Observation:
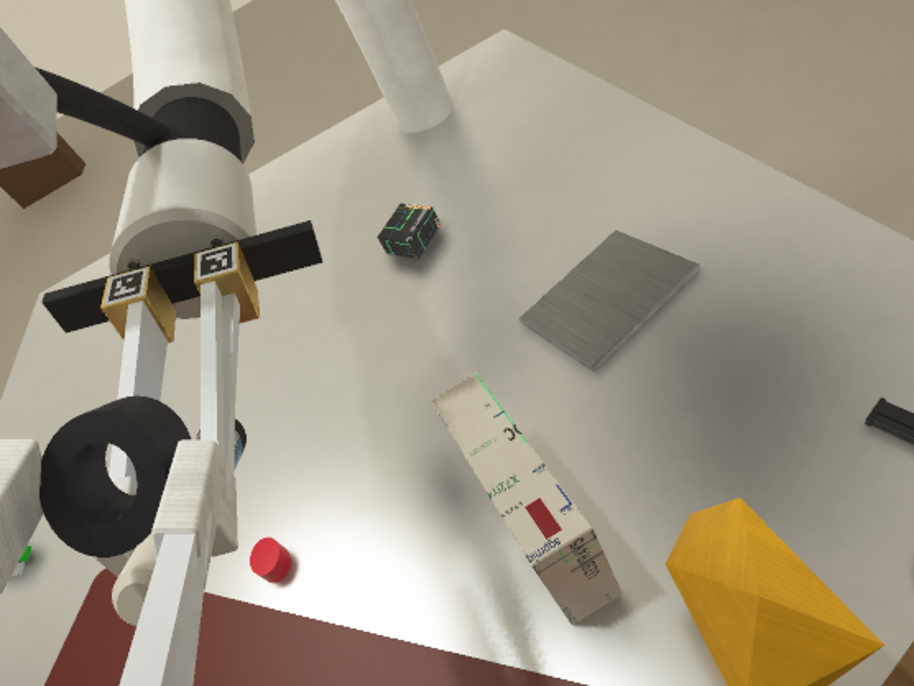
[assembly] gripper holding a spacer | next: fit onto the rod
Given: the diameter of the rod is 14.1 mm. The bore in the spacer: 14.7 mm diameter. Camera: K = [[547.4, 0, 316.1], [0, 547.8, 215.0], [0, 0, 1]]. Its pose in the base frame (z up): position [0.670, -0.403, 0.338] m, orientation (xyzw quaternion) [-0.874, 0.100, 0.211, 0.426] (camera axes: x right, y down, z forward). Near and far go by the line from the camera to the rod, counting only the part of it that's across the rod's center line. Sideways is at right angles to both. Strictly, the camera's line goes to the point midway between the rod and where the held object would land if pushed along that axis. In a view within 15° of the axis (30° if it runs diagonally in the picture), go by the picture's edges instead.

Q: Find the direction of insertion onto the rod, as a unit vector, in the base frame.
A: [-0.21, 0.82, -0.53]
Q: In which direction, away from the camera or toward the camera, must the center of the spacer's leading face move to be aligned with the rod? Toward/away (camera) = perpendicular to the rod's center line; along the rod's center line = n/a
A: away
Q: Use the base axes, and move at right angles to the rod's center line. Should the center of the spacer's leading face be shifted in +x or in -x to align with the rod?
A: -x
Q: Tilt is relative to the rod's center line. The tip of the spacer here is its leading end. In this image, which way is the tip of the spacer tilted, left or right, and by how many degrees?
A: Right, 11 degrees
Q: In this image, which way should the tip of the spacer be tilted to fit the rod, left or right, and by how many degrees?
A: Left, 11 degrees
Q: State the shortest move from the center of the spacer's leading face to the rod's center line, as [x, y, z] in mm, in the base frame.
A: [-14.1, -19.6, -24.8]
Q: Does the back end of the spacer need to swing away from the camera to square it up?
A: Yes
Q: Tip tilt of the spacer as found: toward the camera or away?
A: As found, the tip is tilted 5° away from the camera.
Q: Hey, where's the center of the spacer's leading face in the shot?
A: (137, 459)
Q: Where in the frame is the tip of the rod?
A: (139, 604)
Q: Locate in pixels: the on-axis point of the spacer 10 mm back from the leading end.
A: (111, 475)
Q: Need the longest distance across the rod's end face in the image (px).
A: 46 px
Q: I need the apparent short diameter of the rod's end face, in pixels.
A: 42 px
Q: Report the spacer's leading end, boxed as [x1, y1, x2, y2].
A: [81, 395, 195, 524]
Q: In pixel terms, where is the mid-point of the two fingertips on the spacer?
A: (113, 469)
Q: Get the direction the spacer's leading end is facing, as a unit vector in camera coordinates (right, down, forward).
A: [0.18, 0.11, 0.98]
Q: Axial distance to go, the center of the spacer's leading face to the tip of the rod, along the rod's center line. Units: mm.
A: 3 mm
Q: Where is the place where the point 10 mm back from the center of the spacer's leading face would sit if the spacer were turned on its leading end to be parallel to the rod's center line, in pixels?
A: (117, 485)
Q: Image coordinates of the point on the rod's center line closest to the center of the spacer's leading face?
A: (134, 614)
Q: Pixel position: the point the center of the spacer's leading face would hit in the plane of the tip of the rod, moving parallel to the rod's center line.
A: (142, 452)
